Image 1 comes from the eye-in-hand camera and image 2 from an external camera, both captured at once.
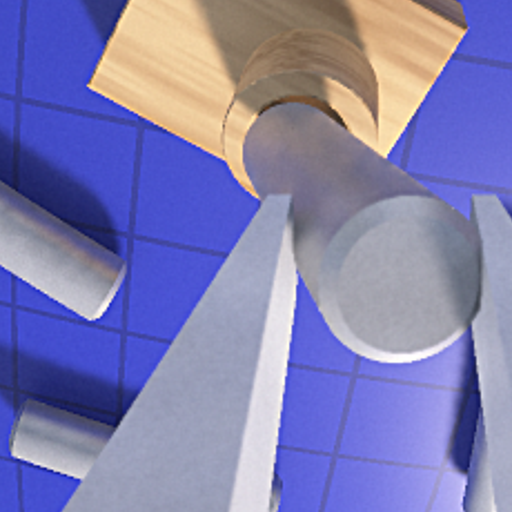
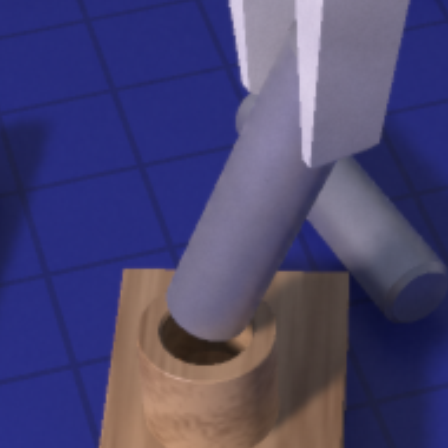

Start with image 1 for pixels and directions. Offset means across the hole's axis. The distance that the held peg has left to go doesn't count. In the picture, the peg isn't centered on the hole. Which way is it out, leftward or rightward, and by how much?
Leftward, 1.5 mm

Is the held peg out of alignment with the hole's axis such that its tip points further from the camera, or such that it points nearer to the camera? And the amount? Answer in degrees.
Further, 17.9°

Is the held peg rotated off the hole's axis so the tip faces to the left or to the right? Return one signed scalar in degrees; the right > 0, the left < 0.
-10.7

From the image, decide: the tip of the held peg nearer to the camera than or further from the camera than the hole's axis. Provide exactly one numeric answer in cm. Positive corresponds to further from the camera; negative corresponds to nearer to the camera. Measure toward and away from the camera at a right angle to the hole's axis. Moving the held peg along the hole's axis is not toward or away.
-0.05
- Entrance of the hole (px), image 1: (299, 143)
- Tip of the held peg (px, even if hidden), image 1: (291, 151)
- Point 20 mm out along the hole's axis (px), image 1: (291, 184)
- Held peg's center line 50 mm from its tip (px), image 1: (336, 203)
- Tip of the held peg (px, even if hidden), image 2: (206, 309)
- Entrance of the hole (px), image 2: (206, 329)
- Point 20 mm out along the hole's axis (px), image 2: (203, 272)
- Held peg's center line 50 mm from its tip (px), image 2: (271, 180)
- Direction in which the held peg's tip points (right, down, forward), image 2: [-0.29, 0.50, 0.82]
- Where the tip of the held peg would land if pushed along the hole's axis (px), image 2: (207, 325)
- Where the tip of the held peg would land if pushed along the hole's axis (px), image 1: (293, 140)

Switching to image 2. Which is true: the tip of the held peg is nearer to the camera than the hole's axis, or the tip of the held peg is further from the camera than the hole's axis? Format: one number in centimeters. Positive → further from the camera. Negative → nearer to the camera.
0.16

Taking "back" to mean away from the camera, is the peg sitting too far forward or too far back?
too far back

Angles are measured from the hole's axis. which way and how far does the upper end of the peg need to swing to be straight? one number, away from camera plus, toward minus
+7.5°

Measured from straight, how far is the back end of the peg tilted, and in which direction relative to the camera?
7.5°, toward the camera
